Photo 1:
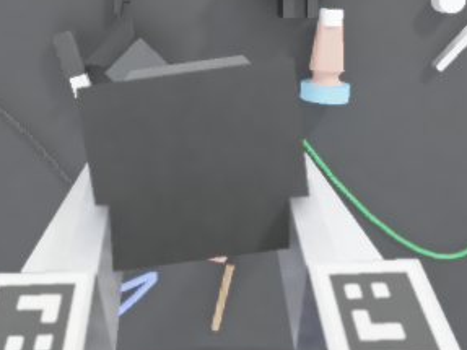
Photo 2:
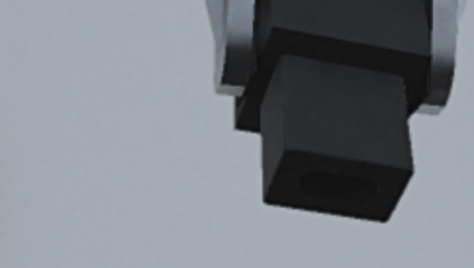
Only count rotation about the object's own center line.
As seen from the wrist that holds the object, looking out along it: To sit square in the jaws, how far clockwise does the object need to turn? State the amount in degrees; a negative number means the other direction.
5.6
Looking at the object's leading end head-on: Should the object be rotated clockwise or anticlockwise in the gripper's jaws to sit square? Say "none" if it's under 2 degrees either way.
anticlockwise
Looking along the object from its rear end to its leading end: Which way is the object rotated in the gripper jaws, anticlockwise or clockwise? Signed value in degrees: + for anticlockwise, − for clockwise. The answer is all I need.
5.6
